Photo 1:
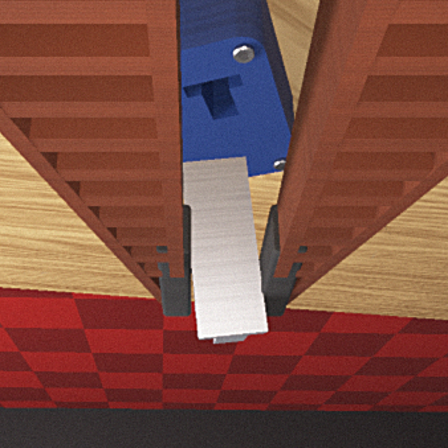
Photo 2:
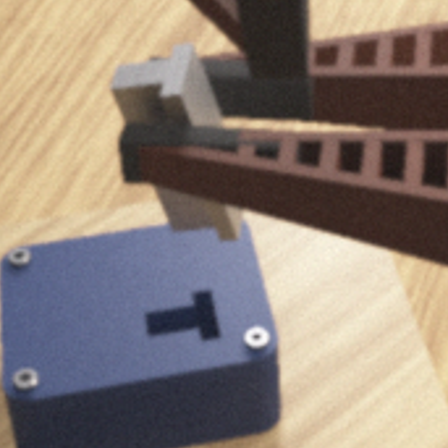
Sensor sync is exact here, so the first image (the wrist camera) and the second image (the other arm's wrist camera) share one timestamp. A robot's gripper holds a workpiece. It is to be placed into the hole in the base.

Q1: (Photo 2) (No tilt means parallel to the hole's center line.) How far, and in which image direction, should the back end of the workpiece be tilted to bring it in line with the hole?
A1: 13° to the right
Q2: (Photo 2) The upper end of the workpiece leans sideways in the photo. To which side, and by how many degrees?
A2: Left, 13°
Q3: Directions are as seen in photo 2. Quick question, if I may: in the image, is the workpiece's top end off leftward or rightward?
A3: It is off 13° leftward.
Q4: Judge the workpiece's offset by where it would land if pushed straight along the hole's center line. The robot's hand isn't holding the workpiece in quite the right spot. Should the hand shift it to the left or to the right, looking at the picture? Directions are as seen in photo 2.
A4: It should shift it to the left.
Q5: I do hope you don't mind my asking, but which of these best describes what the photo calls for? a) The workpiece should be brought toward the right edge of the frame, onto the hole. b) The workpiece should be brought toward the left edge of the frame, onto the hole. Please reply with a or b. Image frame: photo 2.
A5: b
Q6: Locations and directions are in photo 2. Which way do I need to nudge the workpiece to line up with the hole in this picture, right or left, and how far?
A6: Left, 8.9 mm
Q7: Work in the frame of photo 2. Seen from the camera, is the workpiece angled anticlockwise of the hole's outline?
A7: No
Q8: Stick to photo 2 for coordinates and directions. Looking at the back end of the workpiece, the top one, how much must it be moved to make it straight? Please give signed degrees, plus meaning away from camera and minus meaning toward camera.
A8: +3°
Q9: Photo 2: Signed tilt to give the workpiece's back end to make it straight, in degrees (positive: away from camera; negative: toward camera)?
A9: +3°
